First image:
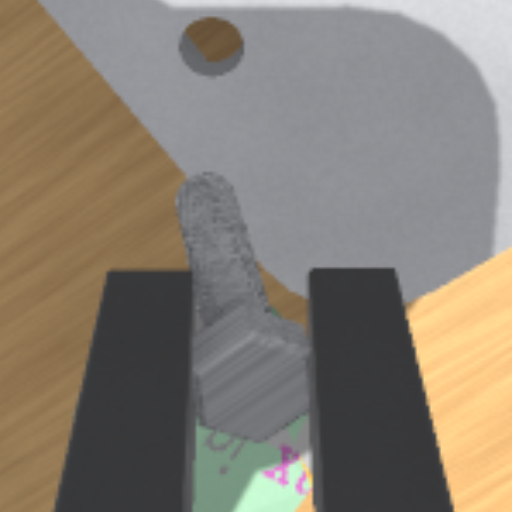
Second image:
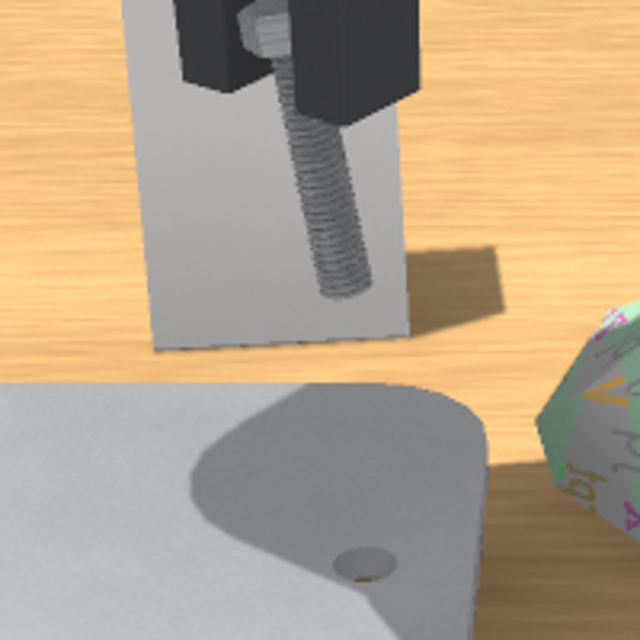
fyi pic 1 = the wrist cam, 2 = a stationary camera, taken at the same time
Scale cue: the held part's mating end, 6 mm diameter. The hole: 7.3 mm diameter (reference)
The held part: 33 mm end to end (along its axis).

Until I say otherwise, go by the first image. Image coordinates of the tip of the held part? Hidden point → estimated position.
[205, 198]
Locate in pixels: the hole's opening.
[211, 47]
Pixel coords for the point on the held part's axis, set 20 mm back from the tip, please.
[233, 306]
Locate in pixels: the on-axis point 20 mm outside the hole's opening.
[208, 129]
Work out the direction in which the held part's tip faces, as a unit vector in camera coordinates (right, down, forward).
[-0.14, -0.47, 0.87]
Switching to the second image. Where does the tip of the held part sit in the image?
[346, 289]
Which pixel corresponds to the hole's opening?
[365, 564]
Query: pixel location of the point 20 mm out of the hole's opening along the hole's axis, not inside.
[355, 406]
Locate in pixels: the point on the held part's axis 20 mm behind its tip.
[310, 117]
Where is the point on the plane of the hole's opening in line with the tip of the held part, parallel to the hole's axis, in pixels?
[364, 564]
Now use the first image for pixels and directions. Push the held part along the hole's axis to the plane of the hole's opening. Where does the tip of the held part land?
[211, 46]
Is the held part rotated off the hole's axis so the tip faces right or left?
left
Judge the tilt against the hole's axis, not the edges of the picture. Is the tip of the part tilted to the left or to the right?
The tip is tilted to the left.
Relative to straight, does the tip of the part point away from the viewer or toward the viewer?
away
